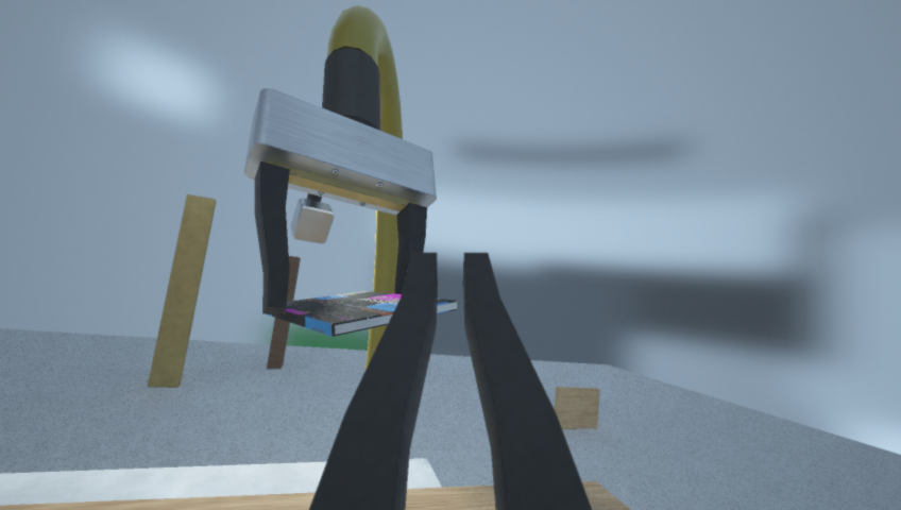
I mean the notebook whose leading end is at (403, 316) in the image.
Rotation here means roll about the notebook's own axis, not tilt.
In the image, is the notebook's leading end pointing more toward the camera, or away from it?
toward

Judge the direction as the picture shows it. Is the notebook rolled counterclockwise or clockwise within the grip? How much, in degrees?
counterclockwise, 11.9 degrees
